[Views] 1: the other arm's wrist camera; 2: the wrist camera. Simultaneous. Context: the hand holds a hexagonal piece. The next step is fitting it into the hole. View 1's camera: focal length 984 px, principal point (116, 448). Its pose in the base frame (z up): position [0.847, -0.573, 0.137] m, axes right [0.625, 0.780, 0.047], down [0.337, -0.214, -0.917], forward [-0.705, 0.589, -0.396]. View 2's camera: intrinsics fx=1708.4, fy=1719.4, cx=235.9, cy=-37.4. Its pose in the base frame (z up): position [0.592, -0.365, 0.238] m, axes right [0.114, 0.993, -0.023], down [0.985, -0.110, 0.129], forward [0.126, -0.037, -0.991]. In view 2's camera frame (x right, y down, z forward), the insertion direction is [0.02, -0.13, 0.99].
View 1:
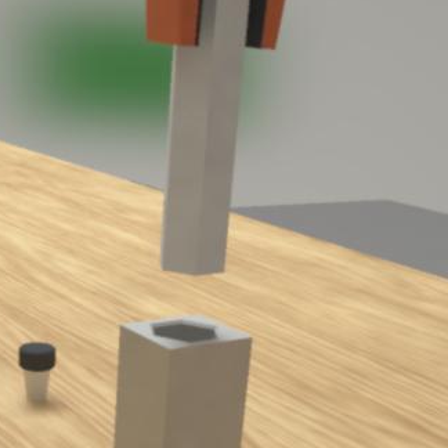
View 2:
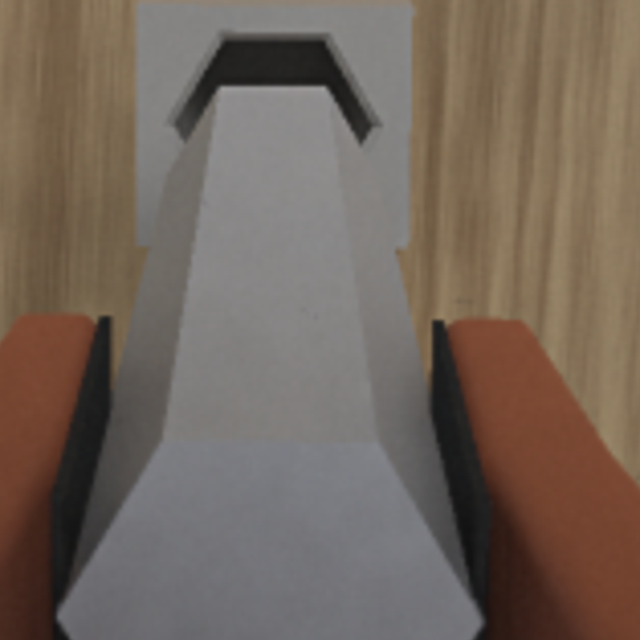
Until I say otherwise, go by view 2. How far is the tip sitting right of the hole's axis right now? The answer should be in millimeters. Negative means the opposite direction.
0
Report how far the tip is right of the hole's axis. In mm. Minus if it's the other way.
0
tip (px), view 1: (191, 267)
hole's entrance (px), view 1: (185, 330)
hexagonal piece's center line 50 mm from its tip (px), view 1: (205, 90)
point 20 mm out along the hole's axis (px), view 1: (190, 266)
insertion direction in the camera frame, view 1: [-0.05, 0.92, 0.40]
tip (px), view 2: (272, 176)
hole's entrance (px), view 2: (273, 127)
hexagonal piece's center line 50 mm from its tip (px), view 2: (271, 352)
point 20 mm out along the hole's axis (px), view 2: (272, 172)
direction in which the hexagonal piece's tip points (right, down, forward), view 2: [0.02, -0.13, 0.99]
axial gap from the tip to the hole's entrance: 20 mm
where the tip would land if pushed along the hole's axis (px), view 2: (272, 131)
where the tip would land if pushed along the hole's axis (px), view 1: (186, 331)
